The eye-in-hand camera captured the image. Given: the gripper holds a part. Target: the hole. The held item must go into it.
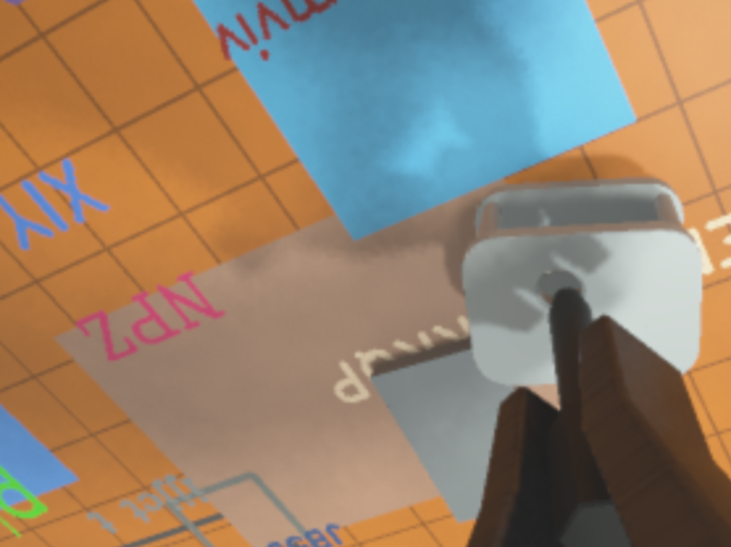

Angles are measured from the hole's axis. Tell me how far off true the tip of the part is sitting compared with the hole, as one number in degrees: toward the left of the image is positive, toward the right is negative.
5.8°

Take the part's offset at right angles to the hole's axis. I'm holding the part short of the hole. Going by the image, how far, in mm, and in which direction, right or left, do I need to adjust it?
1.7 mm, left

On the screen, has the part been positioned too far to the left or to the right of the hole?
It has been positioned too far to the right.

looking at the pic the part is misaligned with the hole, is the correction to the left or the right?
to the left
